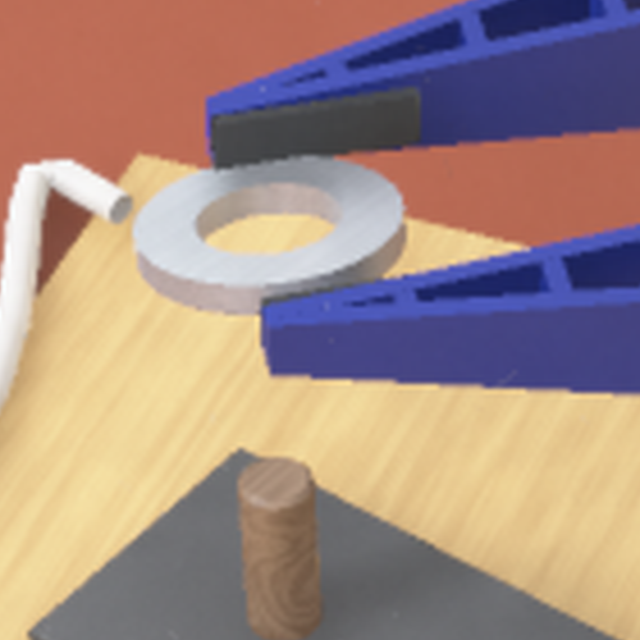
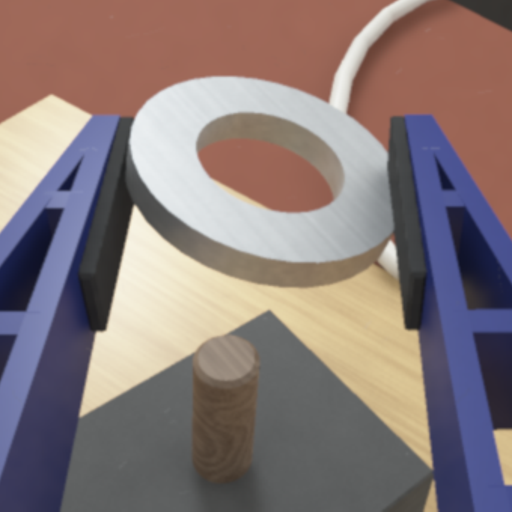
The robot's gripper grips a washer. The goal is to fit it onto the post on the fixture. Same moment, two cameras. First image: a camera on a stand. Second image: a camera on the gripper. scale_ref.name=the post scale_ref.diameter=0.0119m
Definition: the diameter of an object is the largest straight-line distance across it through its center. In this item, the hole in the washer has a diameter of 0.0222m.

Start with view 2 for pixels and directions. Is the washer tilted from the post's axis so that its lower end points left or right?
left
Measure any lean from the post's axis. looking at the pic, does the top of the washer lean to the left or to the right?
right
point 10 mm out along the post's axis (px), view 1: (272, 430)
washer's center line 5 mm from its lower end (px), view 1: (268, 219)
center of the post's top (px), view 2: (226, 357)
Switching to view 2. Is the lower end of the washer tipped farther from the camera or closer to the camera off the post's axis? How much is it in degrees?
1 degree closer
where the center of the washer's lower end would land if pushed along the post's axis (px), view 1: (285, 457)
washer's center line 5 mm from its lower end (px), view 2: (271, 160)
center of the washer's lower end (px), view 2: (262, 186)
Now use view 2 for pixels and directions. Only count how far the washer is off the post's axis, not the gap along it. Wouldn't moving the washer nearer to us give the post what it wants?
No
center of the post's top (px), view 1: (275, 478)
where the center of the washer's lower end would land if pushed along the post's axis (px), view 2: (249, 369)
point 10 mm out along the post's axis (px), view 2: (228, 319)
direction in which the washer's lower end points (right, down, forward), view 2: [-0.29, 0.76, 0.58]
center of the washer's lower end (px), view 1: (272, 249)
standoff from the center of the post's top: 42 mm
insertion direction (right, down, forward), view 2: [-0.09, 0.79, 0.61]
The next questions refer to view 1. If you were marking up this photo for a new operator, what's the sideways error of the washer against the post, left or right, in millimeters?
Right, 2 mm
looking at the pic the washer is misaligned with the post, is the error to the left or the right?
to the right
